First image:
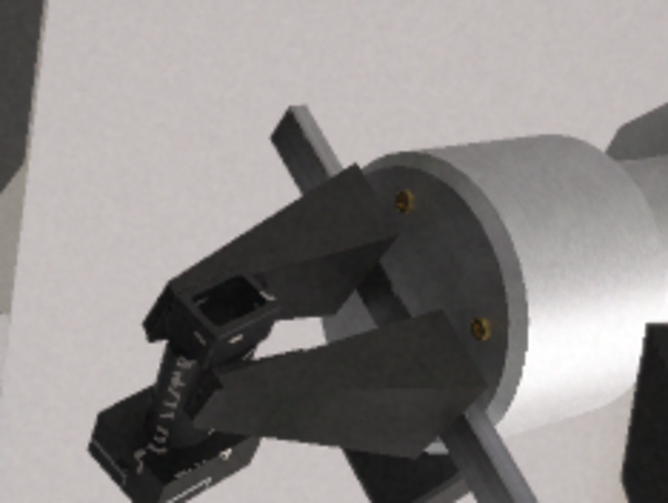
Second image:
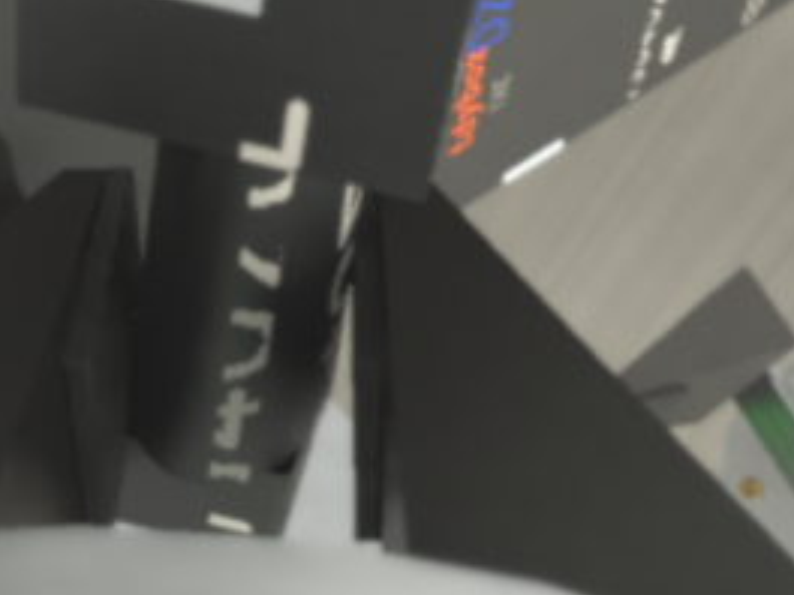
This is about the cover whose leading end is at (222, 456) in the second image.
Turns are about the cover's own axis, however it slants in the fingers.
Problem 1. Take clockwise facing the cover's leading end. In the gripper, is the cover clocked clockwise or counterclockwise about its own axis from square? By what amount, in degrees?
Counterclockwise, 11.9 degrees
